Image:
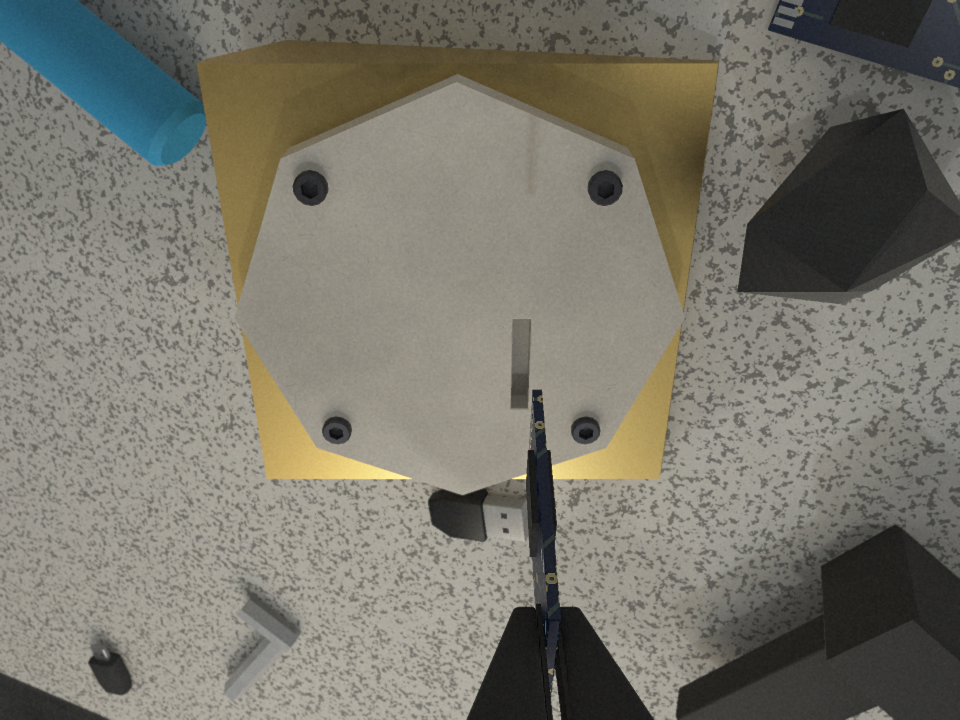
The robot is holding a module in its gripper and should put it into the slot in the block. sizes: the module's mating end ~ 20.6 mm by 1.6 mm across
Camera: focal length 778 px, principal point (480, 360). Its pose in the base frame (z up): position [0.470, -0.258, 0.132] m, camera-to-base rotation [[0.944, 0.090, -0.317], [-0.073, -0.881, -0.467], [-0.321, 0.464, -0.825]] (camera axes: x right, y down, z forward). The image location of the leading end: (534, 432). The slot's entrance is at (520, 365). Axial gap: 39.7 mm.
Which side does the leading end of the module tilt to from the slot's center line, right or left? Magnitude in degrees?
1° right
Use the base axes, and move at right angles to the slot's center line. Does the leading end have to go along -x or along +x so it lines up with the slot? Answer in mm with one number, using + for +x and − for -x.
-1.0
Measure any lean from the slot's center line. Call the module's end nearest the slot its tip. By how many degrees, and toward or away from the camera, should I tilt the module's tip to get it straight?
12 degrees, away from the camera.
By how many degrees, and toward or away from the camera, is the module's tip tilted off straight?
12 degrees, toward the camera.
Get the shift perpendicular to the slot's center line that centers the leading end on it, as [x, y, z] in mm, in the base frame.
[-1.0, -9.3, 0.1]
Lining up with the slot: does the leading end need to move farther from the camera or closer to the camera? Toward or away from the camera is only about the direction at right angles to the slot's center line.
Farther
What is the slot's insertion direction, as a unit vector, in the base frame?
[-0.32, 0.02, -0.95]
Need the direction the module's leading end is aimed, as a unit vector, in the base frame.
[-0.29, 0.23, -0.93]
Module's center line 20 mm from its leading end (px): (540, 526)
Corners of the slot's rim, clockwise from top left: (512, 319), (531, 319), (528, 408), (510, 408)
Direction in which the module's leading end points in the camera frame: [0.00, -0.66, 0.75]
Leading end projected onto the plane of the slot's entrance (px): (523, 327)
